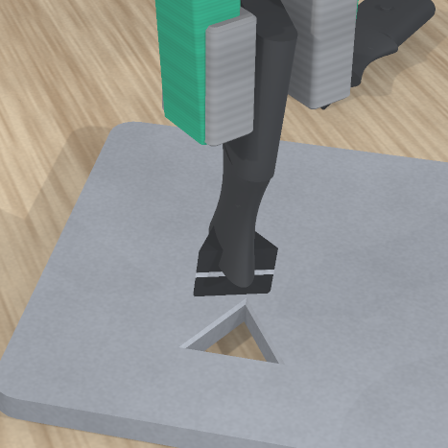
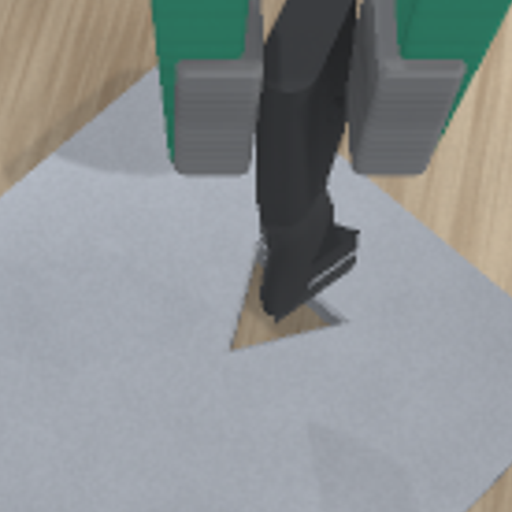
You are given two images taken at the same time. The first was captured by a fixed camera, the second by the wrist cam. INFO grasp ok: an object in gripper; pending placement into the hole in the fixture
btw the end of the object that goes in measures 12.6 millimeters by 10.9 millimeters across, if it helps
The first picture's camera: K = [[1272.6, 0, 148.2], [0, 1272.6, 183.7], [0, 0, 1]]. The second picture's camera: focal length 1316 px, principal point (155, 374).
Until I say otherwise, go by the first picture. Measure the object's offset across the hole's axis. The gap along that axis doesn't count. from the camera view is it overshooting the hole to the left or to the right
to the left

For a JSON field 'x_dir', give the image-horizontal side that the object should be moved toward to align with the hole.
right

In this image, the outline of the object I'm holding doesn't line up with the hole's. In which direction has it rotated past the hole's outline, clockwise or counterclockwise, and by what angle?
Counterclockwise, 22°.

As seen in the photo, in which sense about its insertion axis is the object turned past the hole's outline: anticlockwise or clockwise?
anticlockwise
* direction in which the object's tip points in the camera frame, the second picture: [0.07, 0.41, 0.91]
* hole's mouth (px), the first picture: (236, 335)

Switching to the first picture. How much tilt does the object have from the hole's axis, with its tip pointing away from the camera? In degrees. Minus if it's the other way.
0
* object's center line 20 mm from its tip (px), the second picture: (300, 190)
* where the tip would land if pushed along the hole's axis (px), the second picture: (289, 314)
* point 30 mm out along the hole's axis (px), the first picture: (247, 186)
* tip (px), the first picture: (226, 280)
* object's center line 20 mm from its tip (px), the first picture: (242, 179)

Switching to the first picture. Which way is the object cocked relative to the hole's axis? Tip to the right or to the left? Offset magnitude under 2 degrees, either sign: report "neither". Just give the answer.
left

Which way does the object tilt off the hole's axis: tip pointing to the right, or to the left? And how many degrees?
4 degrees left
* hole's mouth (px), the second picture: (276, 304)

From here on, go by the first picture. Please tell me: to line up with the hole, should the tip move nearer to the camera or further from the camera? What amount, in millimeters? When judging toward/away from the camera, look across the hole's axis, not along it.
0.1 mm nearer
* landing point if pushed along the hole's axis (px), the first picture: (223, 334)
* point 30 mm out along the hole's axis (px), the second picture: (293, 193)
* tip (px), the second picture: (296, 277)
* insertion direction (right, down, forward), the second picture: [0.02, 0.37, 0.93]
